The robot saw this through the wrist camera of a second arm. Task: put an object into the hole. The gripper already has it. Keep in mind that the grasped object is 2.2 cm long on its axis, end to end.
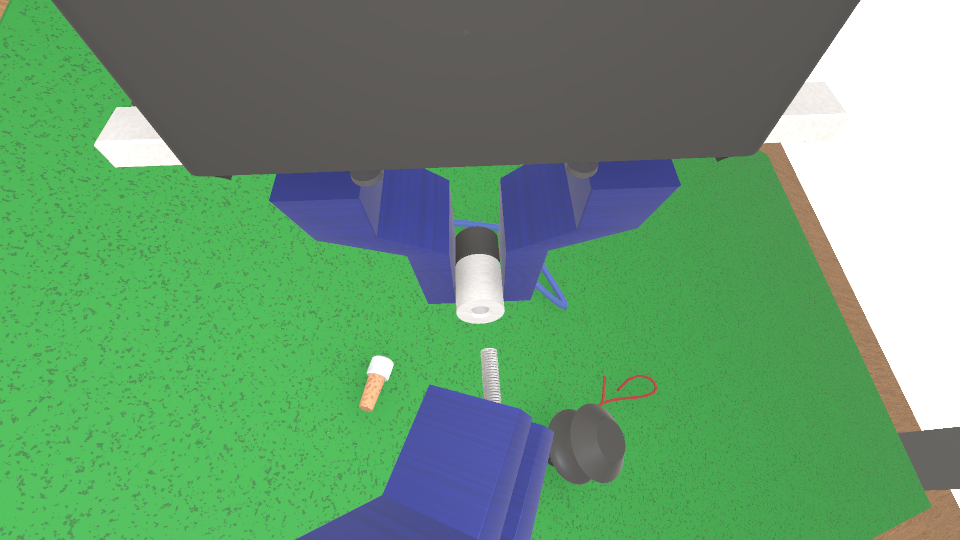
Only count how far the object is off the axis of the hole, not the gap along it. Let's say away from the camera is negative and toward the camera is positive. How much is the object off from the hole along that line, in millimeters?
+1.9 mm
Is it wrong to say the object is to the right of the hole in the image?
No
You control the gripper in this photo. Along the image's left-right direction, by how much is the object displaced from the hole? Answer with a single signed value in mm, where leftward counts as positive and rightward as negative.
-1.4 mm
